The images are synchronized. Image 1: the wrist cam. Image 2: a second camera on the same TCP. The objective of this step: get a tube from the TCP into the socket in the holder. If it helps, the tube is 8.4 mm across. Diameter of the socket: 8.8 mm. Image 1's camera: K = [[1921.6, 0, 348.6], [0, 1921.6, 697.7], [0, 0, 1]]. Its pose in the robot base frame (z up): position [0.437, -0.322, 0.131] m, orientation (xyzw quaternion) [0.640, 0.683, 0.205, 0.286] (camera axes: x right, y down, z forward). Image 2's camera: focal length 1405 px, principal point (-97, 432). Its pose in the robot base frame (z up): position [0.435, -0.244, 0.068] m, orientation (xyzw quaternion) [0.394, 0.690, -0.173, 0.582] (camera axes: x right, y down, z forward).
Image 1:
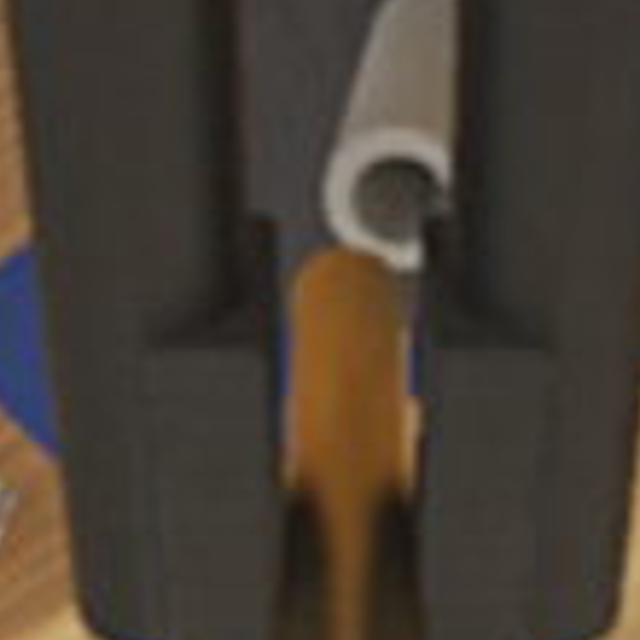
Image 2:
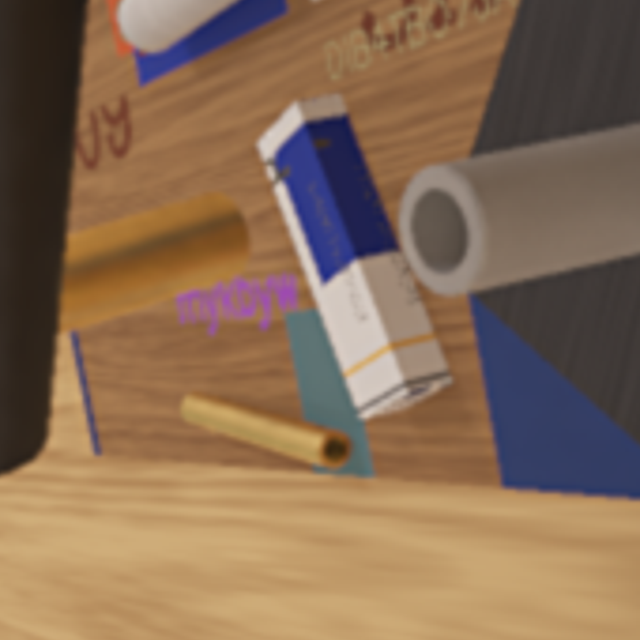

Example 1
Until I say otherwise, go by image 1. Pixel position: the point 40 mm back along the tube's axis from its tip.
(349, 625)

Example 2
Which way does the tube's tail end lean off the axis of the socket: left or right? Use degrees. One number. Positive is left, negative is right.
-7

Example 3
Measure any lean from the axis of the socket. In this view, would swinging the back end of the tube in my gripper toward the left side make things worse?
No

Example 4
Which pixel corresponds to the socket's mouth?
(399, 201)

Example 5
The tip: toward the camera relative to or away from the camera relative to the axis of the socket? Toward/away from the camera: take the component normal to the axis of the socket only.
toward

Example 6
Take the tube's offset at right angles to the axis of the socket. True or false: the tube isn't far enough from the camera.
True

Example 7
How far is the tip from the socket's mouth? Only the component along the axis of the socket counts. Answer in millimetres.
24.9 mm

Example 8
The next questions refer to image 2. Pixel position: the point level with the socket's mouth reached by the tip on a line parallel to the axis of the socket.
(442, 189)

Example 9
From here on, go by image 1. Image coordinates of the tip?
(349, 295)

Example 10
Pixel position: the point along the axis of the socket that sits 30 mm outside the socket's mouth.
(356, 379)

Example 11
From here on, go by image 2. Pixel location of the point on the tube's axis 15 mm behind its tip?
(88, 276)

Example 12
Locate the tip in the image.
(221, 234)

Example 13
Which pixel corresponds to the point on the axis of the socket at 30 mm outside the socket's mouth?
(174, 289)

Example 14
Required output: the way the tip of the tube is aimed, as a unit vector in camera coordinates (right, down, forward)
[0.89, -0.30, 0.35]

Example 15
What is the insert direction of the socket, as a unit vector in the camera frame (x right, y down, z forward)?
[0.94, -0.22, 0.26]

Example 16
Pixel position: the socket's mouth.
(438, 231)

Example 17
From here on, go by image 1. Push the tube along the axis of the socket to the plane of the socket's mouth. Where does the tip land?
(386, 154)
